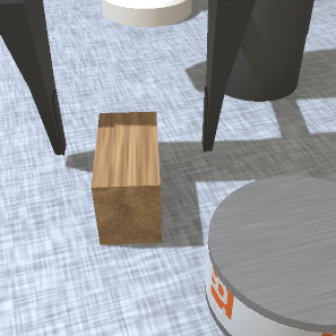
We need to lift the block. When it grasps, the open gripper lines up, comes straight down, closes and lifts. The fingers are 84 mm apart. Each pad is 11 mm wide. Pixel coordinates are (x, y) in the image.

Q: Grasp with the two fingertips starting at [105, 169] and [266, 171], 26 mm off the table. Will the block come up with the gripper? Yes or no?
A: No
